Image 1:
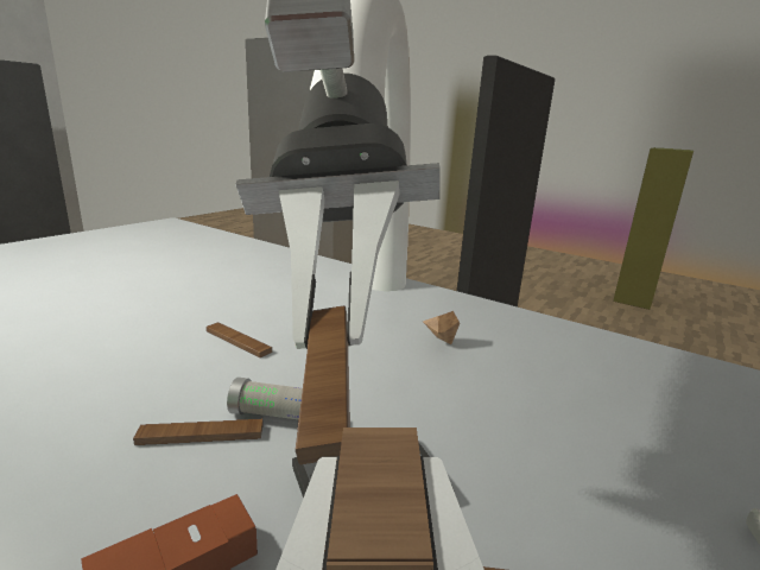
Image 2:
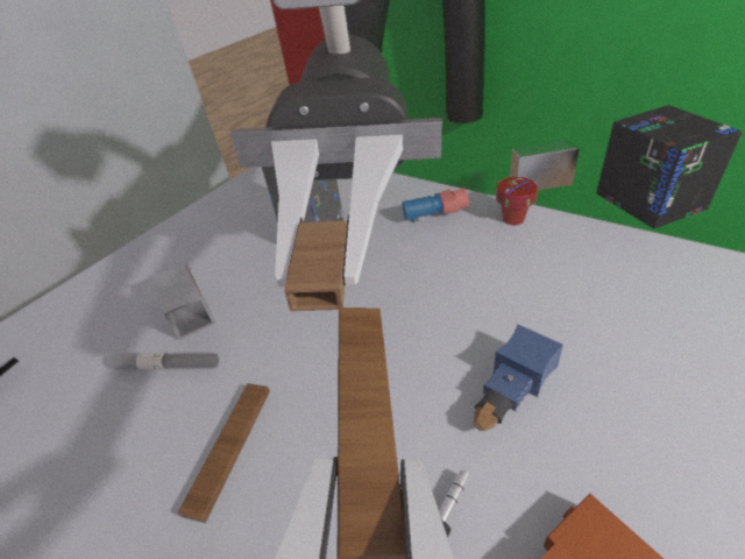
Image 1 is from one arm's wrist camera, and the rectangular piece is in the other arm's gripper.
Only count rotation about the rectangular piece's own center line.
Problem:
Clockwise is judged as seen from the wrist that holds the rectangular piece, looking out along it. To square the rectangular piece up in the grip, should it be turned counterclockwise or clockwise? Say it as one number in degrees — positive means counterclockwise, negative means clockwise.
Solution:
3
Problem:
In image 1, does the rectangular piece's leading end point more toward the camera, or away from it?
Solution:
Toward
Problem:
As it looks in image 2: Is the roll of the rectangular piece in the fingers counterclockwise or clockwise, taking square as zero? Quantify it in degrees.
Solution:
3° clockwise
